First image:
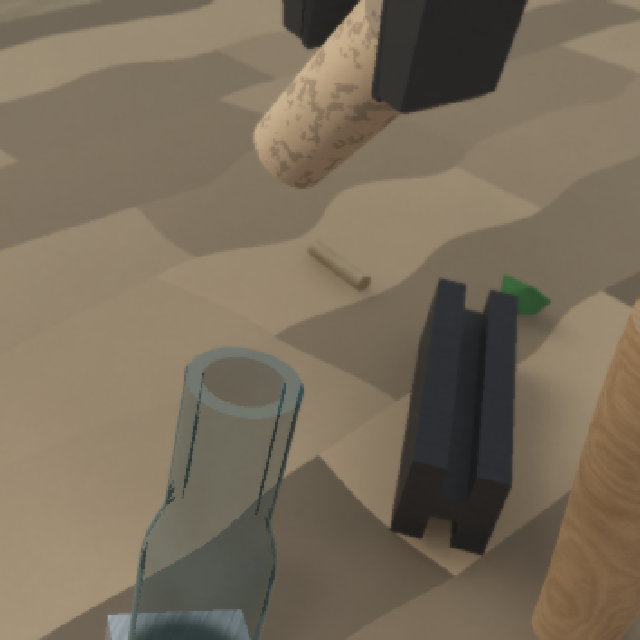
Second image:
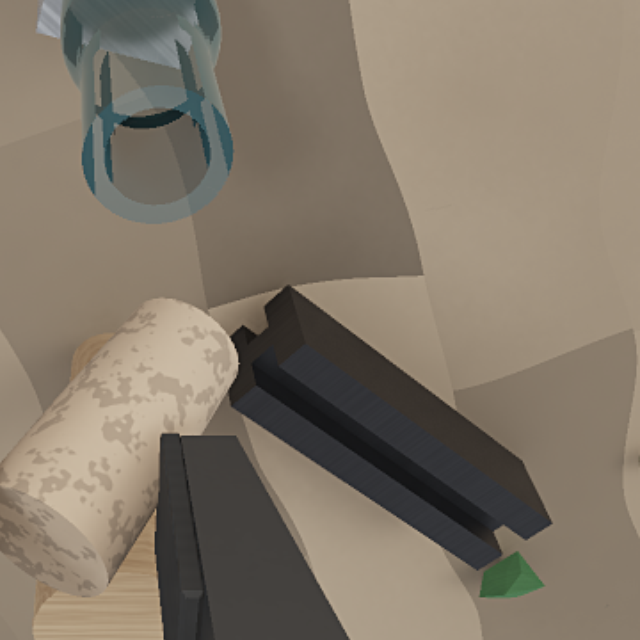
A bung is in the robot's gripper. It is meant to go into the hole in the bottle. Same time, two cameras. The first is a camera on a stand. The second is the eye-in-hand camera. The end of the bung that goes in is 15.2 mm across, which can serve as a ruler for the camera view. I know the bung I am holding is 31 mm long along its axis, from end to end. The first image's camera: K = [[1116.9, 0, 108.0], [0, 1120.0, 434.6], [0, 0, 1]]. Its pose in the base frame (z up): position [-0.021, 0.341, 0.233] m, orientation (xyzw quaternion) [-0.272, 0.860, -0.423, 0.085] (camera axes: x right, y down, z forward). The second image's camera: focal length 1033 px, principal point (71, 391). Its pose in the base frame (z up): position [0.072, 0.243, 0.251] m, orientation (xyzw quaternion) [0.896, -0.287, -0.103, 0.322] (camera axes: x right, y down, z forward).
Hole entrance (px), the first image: (244, 381)
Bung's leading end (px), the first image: (289, 151)
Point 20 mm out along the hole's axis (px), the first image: (262, 291)
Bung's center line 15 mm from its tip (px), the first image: (344, 96)
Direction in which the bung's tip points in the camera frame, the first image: [-0.42, 0.35, 0.84]
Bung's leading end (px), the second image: (184, 345)
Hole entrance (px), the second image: (157, 157)
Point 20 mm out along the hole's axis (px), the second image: (166, 226)
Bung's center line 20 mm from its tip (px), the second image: (94, 467)
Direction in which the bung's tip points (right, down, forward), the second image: [0.53, -0.66, 0.53]
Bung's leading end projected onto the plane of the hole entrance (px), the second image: (157, 157)
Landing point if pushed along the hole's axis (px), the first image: (244, 381)
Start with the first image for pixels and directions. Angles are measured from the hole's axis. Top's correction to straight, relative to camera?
23° away from the camera.
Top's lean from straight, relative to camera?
23° toward the camera.
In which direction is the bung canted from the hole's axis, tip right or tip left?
Left
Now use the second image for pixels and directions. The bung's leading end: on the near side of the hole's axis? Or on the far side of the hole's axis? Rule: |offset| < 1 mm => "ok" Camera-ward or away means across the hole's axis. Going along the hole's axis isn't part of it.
ok
